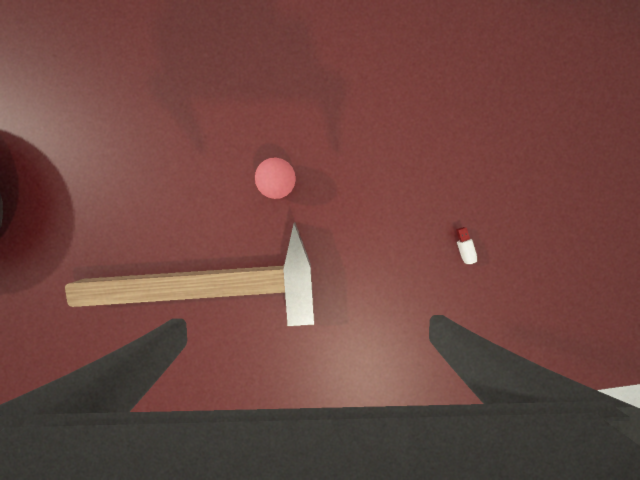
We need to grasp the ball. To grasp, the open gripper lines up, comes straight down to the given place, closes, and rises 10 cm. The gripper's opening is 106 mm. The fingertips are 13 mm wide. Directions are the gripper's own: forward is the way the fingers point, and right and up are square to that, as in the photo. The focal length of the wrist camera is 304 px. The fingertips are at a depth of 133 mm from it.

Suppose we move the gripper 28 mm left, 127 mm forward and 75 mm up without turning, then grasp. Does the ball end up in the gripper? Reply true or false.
false

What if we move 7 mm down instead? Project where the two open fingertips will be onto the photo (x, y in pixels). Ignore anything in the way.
(187, 346) and (428, 342)

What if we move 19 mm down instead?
(189, 373) and (427, 369)
